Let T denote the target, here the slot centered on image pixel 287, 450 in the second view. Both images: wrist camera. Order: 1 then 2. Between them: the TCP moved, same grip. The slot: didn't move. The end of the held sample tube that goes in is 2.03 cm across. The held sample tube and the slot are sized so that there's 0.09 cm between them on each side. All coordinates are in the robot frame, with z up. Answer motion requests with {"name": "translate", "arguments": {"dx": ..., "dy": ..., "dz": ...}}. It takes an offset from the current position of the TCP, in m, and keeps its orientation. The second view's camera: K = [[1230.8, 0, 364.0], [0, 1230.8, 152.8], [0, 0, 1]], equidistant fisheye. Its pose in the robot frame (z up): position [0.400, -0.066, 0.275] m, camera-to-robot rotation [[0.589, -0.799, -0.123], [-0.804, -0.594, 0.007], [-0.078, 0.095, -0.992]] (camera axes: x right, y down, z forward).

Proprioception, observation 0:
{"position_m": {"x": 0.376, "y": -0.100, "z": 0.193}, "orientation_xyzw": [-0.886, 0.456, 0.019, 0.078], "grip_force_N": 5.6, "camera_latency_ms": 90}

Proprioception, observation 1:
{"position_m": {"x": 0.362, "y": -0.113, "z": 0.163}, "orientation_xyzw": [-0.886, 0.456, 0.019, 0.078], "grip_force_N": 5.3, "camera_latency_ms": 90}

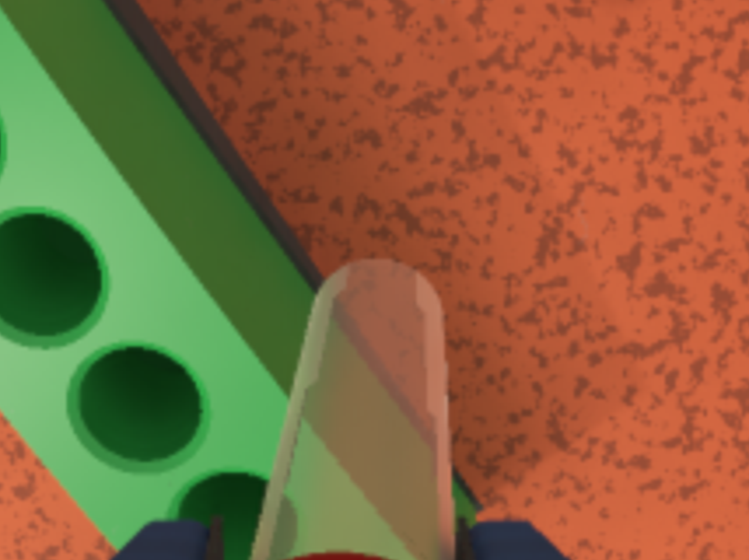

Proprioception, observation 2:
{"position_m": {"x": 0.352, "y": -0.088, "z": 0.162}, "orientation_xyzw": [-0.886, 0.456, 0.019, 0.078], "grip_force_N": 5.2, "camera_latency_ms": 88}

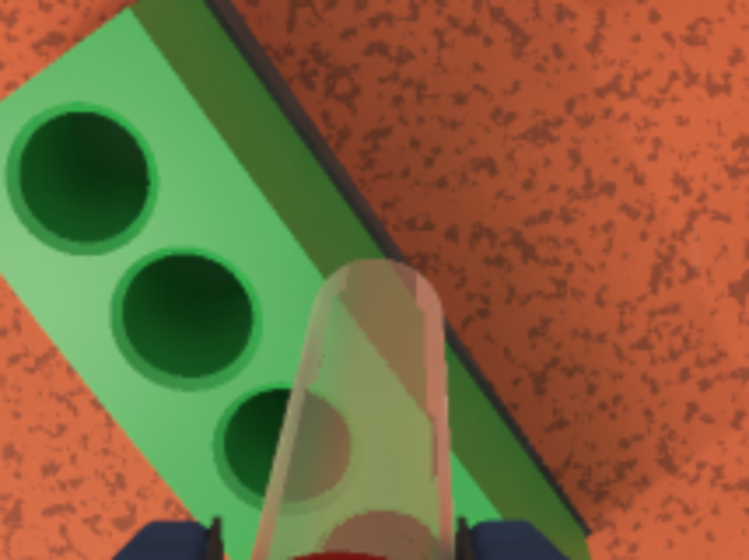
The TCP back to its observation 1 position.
{"name": "translate", "arguments": {"dx": 0.010, "dy": -0.025, "dz": 0.001}}
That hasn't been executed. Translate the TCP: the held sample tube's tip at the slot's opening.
{"name": "translate", "arguments": {"dx": -0.031, "dy": -0.003, "dz": -0.012}}
